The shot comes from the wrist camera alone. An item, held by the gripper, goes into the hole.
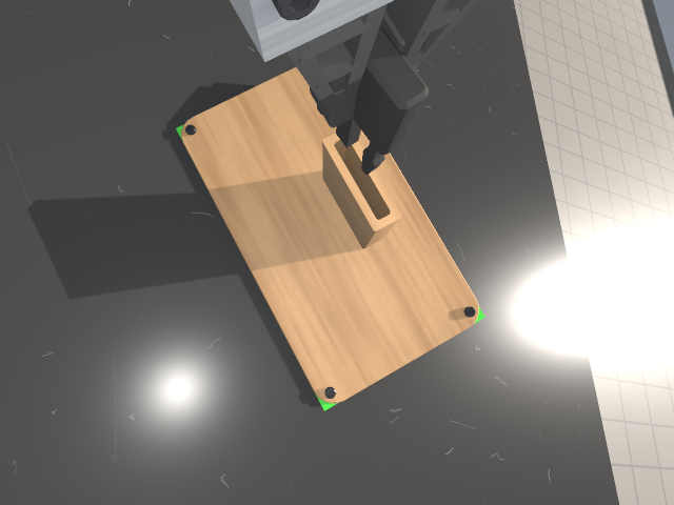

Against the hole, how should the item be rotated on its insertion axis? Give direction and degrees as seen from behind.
Clockwise 7°
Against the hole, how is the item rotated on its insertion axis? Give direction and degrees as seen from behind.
Anticlockwise 7°
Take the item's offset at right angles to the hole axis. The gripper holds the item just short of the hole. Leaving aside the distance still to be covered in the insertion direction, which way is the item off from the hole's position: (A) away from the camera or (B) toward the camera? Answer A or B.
A
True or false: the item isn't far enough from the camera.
False
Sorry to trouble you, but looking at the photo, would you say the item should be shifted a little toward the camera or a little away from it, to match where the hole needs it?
toward
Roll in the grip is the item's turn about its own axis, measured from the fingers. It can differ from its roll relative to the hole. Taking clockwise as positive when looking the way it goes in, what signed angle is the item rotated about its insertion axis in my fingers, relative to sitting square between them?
-7°
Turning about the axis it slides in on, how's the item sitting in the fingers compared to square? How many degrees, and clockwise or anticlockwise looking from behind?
7 degrees anticlockwise
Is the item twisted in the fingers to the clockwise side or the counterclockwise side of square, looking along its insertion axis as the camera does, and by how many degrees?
the counterclockwise side, 7 degrees
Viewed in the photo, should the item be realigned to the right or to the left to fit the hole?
Right
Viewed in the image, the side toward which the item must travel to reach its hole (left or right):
Right
